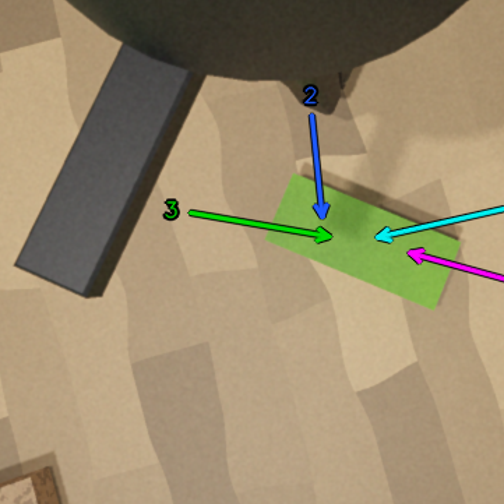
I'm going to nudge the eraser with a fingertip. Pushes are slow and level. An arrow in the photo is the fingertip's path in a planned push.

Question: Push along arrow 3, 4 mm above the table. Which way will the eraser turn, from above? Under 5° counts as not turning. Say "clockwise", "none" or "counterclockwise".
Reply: none
